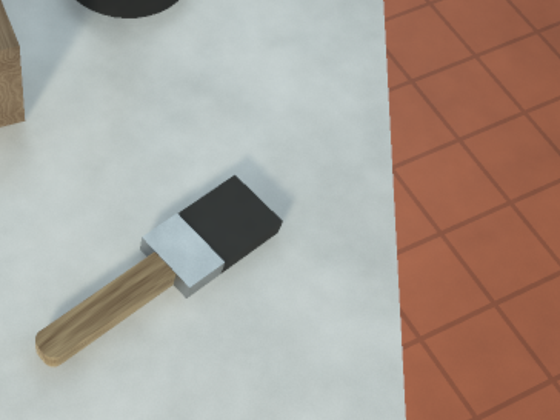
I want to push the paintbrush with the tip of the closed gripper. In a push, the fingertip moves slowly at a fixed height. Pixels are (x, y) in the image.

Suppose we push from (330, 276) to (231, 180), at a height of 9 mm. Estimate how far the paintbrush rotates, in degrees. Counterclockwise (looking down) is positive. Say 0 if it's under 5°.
28
